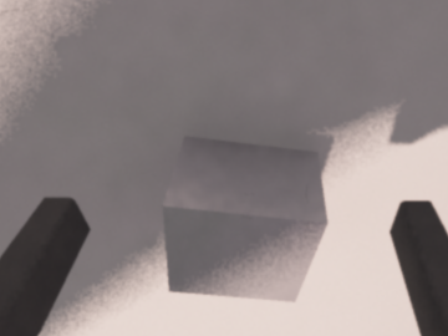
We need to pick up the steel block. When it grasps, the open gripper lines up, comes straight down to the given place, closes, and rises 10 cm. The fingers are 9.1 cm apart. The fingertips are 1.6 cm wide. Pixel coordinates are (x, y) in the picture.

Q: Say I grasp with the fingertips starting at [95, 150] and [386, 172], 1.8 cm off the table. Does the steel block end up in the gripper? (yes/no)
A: no
